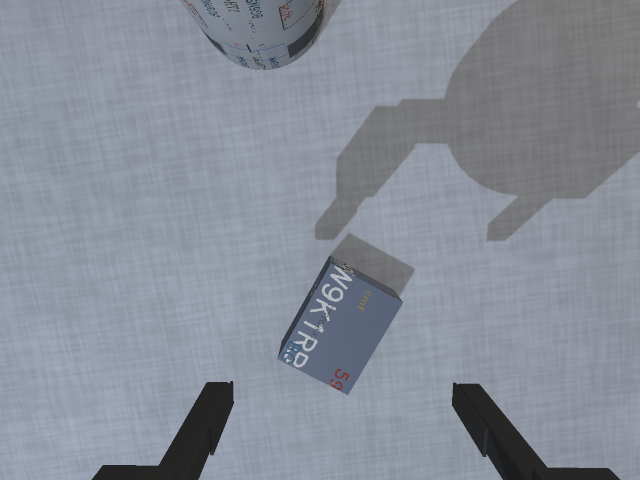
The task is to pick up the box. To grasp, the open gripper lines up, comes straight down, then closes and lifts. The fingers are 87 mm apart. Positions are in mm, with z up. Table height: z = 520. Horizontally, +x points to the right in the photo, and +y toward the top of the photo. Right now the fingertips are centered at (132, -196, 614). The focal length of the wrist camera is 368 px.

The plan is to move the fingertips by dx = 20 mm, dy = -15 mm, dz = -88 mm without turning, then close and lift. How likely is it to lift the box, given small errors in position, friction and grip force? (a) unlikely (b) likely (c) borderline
a
